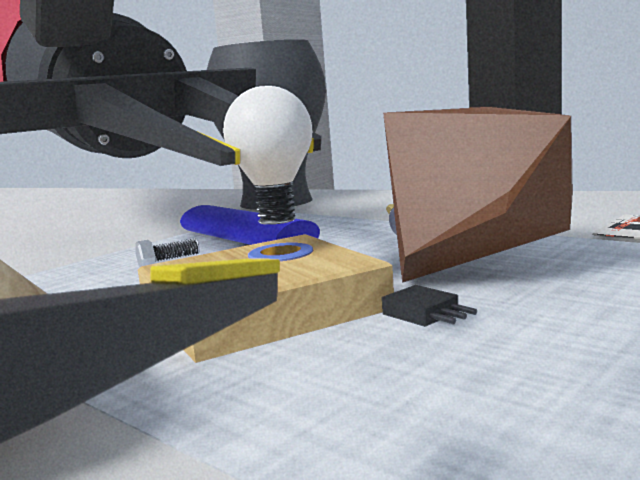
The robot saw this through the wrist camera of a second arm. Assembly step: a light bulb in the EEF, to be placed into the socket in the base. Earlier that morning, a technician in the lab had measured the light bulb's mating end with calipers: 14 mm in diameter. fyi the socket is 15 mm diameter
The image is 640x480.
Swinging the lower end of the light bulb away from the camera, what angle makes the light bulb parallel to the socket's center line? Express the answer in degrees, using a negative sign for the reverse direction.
0.5

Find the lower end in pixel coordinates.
[277, 220]

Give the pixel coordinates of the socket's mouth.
[280, 250]

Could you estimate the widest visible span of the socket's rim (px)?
41

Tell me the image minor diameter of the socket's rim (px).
10

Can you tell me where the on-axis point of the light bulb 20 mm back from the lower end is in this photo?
[271, 165]

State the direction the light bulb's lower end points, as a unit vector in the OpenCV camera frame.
[0.08, 0.97, 0.22]

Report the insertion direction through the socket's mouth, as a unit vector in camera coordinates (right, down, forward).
[0.08, 0.97, 0.22]

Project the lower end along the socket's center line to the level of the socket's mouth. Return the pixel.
[280, 250]

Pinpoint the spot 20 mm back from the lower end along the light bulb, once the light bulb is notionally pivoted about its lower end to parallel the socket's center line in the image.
[271, 165]
